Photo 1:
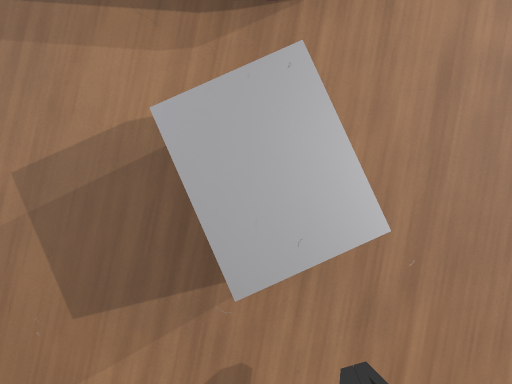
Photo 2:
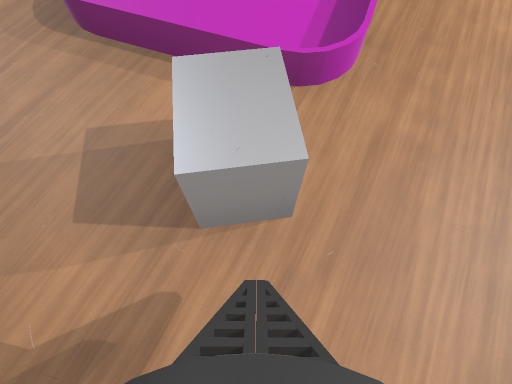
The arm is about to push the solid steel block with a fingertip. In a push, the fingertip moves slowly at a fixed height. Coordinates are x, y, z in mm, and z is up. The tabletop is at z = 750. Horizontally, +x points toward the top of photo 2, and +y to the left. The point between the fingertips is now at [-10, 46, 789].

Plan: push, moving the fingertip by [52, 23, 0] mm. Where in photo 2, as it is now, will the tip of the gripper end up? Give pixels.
[208, 175]

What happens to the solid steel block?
It slides, and turns clockwise by about 10° (seen from above).

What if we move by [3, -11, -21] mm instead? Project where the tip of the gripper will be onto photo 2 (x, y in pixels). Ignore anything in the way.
[279, 285]

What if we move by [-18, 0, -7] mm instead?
[256, 333]

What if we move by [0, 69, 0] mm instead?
[88, 285]

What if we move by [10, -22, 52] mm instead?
[339, 213]
